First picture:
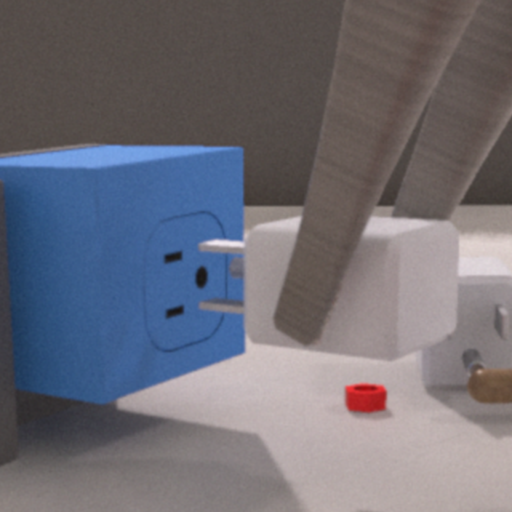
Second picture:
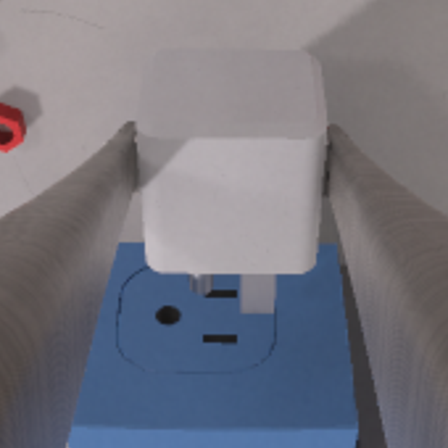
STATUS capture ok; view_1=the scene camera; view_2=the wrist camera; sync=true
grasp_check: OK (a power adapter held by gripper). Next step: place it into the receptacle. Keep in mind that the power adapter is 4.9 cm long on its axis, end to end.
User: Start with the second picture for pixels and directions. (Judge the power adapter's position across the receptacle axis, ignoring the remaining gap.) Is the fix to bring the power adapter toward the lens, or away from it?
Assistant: Away from the lens, 4.6 mm.

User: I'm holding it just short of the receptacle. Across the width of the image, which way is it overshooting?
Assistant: To the right.
